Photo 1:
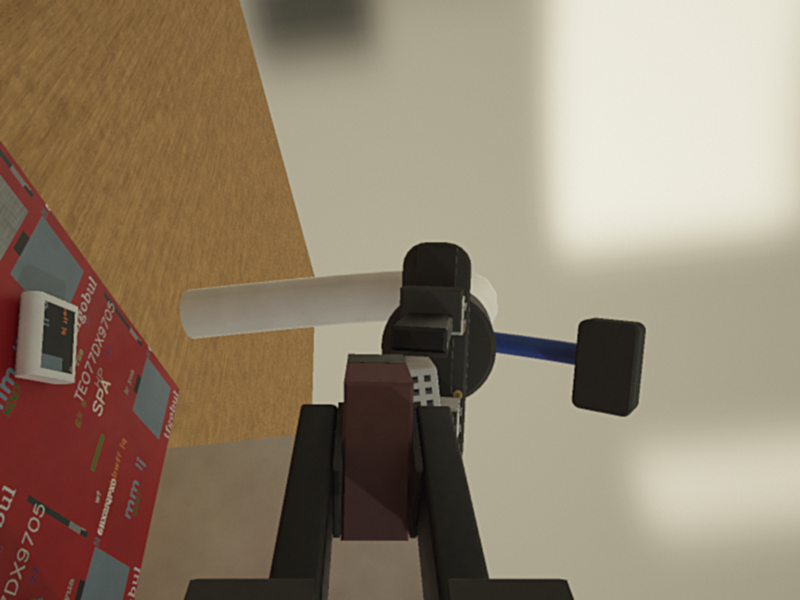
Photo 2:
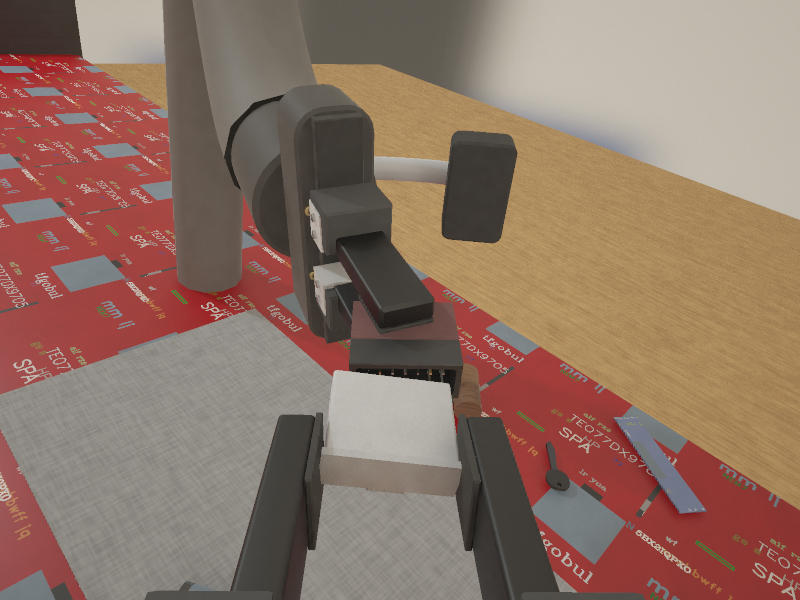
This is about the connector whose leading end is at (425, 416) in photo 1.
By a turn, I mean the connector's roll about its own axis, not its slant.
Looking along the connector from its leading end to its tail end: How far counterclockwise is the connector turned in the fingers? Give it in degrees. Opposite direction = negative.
+8
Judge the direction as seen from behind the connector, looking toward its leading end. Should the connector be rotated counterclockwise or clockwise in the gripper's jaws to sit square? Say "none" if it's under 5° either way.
counterclockwise
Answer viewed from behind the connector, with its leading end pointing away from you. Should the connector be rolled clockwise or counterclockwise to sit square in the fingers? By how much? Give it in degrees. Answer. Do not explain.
8° counterclockwise
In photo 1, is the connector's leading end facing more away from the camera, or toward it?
toward
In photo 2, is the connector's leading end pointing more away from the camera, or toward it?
away
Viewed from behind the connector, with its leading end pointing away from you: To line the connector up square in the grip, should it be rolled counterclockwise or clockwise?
counterclockwise
